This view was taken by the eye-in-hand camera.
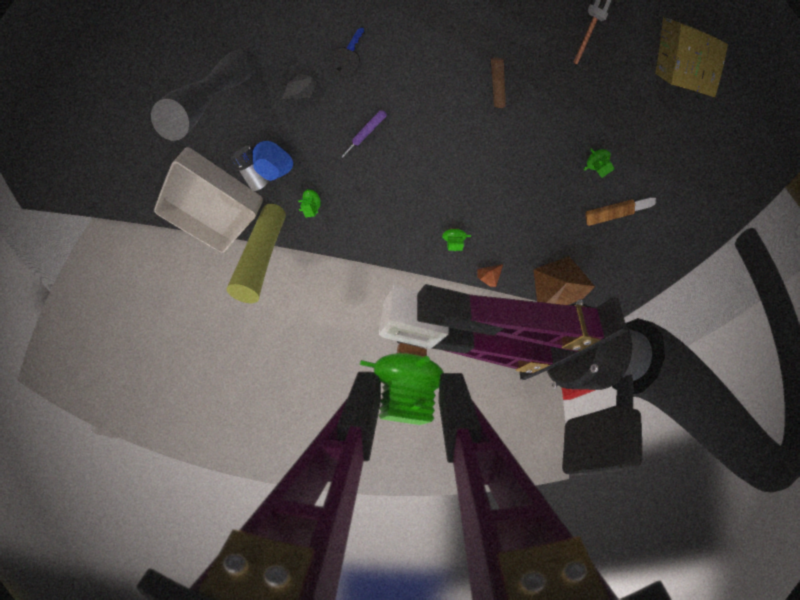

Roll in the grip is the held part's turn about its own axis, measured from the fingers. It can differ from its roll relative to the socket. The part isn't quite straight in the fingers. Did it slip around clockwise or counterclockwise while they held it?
It slipped around clockwise, 21 degrees.
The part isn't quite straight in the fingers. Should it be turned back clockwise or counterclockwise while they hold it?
It should be turned back counterclockwise, 21 degrees.
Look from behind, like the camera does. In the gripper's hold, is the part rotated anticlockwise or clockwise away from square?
It's rotated clockwise by 21 degrees.
